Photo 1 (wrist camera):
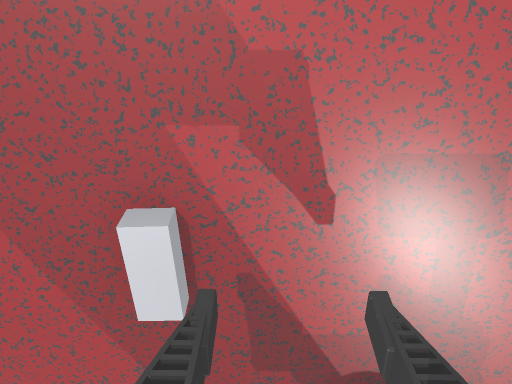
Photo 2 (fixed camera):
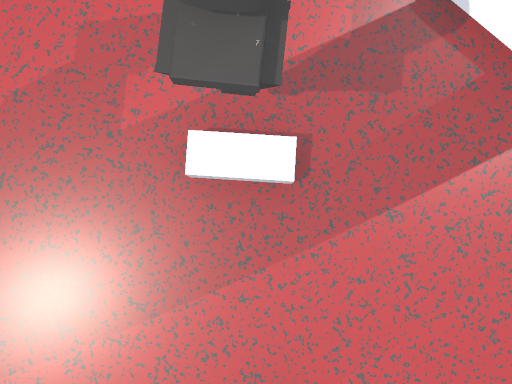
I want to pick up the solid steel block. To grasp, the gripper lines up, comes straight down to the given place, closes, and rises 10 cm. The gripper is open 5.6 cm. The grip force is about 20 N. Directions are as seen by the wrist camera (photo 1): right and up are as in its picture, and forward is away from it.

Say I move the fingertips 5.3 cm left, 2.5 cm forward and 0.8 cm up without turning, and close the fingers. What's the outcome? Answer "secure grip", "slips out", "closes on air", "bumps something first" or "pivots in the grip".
secure grip
